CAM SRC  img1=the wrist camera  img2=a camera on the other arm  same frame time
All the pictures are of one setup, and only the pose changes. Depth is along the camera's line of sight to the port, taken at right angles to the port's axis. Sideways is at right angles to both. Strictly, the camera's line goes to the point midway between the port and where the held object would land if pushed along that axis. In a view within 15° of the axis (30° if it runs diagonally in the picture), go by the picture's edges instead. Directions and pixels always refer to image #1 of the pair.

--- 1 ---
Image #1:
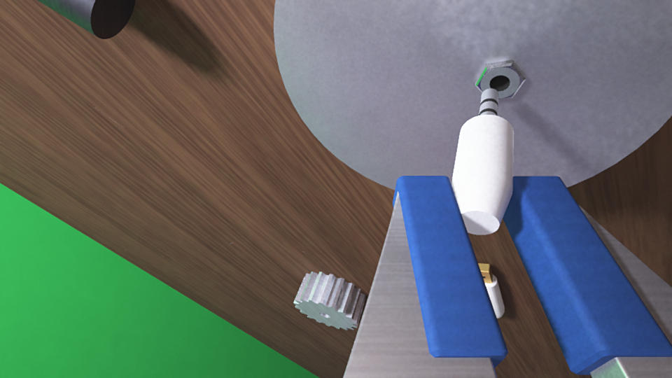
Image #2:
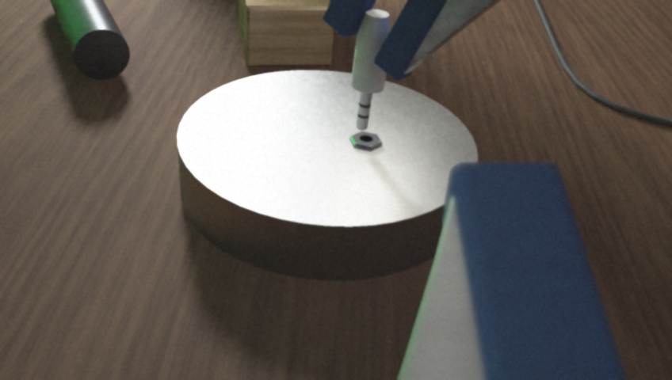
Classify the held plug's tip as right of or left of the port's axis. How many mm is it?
Left, 1.7 mm
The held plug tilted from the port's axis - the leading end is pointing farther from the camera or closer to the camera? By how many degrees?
Farther, 2°
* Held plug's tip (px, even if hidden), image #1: (490, 94)
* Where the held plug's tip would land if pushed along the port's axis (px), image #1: (491, 85)
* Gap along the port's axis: 3.3 mm

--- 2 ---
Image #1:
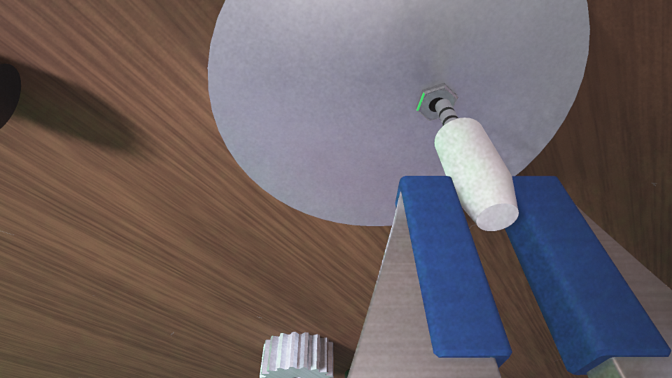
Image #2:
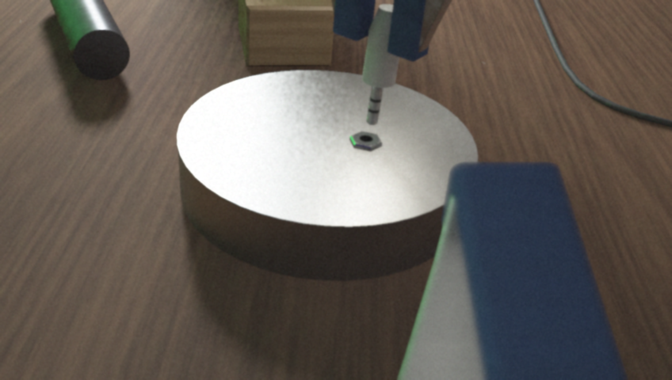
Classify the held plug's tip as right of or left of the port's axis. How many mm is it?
Right, 1.0 mm
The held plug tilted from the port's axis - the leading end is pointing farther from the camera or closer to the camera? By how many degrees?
Farther, 3°
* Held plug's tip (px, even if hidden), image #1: (442, 104)
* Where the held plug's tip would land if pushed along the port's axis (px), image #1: (438, 95)
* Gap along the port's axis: 4.2 mm
